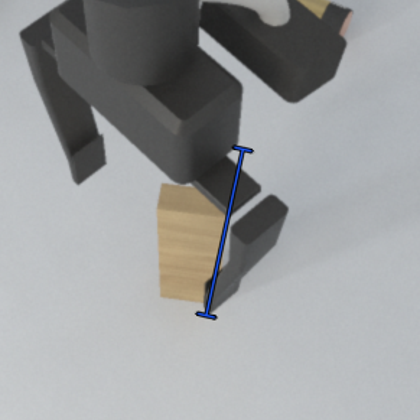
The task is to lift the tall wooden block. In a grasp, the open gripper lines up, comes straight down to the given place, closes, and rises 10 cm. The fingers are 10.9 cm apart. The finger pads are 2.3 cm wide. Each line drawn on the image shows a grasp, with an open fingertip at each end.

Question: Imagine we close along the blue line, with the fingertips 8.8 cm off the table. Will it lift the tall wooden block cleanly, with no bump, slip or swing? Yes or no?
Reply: Yes
